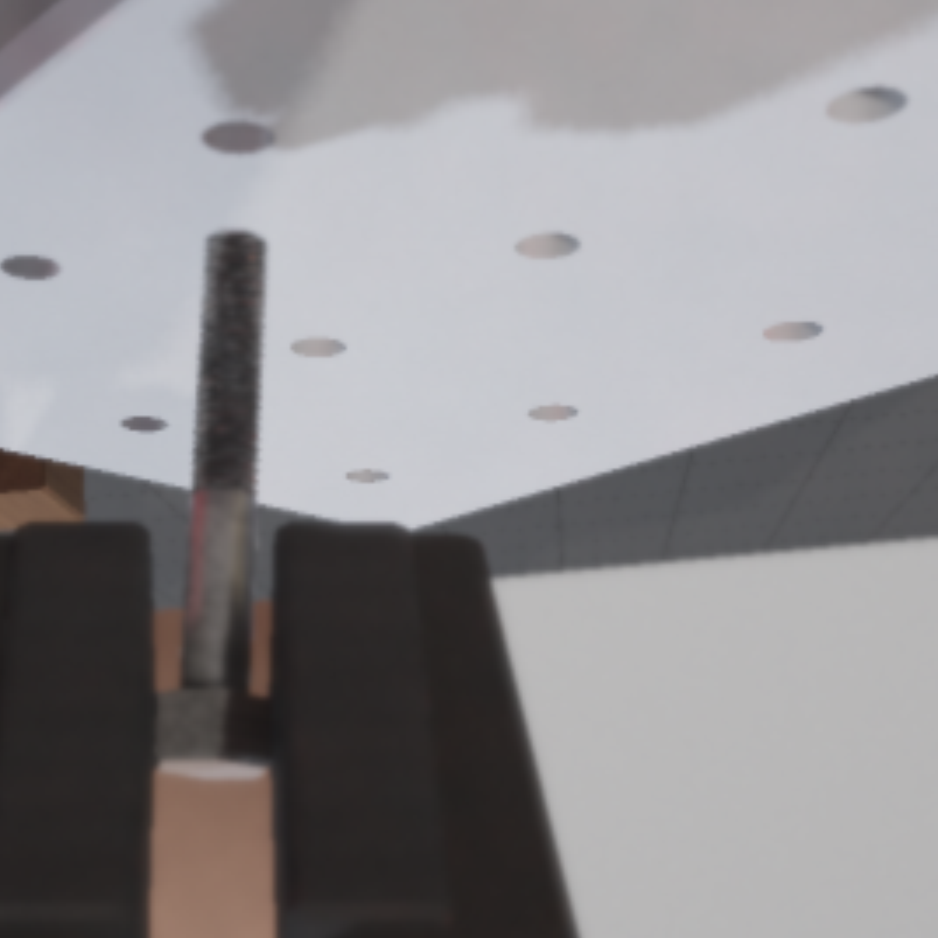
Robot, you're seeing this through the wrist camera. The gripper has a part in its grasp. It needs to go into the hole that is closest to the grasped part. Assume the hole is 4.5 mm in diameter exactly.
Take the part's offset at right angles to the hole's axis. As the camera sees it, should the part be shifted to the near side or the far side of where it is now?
the near side
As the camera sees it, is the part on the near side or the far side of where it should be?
the far side
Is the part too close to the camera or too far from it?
Too far
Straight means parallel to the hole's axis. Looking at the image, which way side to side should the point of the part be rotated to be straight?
Left
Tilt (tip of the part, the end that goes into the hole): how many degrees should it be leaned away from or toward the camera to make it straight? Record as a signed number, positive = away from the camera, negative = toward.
-2°
